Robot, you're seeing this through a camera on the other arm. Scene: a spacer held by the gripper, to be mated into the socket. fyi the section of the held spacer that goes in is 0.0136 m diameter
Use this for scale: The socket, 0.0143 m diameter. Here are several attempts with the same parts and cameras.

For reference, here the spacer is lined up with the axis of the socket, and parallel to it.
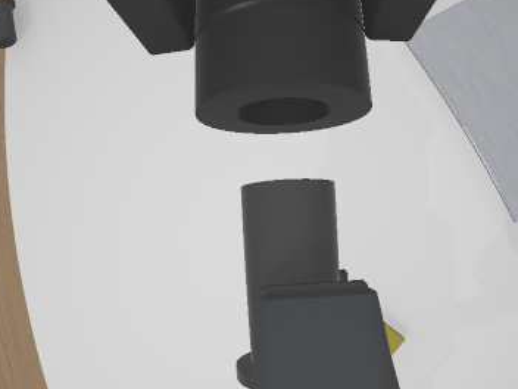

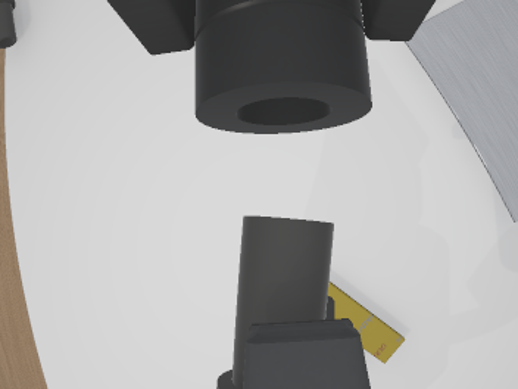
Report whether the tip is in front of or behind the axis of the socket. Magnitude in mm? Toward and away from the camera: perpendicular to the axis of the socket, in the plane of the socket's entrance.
behind, 1.9 mm
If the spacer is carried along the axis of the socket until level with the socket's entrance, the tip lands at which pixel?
(283, 116)
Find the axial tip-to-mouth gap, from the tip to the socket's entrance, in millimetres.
15.9 mm

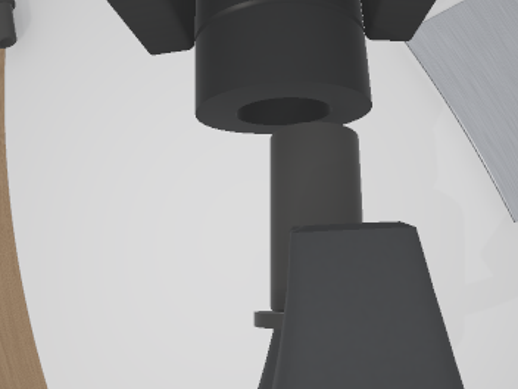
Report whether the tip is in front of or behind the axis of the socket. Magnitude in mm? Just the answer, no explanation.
behind, 3.0 mm
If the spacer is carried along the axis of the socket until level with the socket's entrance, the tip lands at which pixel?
(312, 116)
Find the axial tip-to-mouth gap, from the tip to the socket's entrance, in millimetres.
3.8 mm
